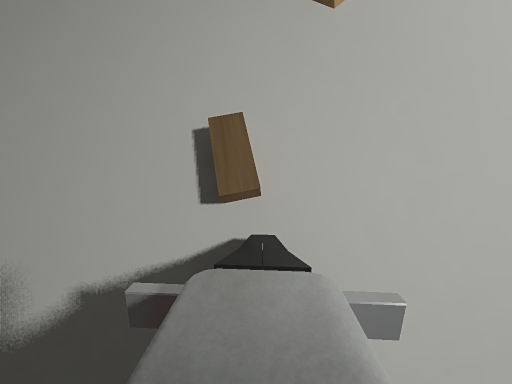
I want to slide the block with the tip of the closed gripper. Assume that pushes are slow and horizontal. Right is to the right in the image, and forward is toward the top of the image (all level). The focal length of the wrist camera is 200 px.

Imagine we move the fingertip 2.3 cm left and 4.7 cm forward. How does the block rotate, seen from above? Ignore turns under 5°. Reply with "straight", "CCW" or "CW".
CW
